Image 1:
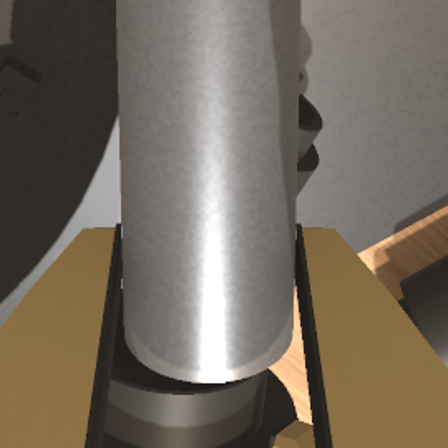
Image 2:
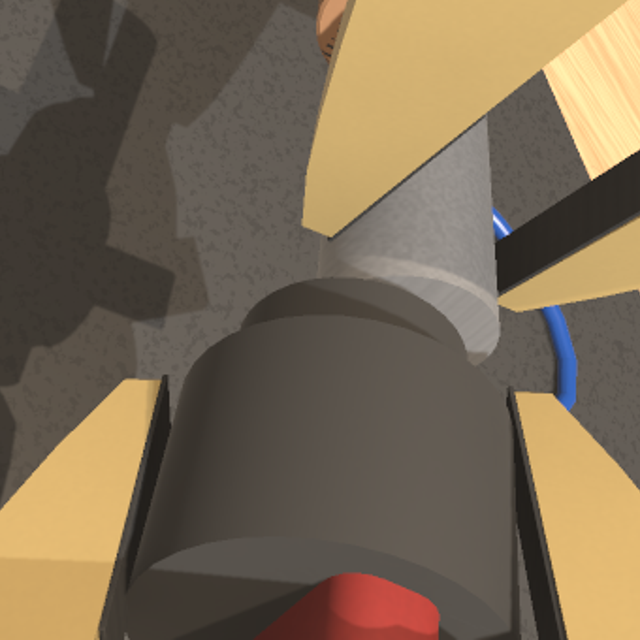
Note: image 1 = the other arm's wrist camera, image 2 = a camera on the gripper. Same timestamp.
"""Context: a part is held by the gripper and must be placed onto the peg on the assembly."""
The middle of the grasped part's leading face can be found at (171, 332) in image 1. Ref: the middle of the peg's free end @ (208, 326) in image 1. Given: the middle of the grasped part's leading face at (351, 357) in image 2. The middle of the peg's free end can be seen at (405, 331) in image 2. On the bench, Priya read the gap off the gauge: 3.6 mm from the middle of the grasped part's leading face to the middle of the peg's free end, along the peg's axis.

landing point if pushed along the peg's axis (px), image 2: (352, 332)

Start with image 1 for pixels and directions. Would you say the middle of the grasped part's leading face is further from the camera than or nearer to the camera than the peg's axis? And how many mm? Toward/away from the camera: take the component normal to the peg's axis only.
further, 3.9 mm

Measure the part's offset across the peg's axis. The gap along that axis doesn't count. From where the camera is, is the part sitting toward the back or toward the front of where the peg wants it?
back
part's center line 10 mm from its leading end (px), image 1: (164, 398)
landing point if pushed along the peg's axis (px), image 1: (170, 309)

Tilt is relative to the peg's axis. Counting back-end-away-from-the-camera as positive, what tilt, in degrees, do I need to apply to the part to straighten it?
5 degrees

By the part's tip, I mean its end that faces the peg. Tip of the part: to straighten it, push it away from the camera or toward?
Toward
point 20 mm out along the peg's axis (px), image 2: (403, 488)

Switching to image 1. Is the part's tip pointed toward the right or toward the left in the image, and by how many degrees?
Toward the right, 6°

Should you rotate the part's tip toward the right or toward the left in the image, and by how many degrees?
Toward the left, 6°

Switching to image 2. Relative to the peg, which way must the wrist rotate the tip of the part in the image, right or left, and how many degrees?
Left, 2 degrees

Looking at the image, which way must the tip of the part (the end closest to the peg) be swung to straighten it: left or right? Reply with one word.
left
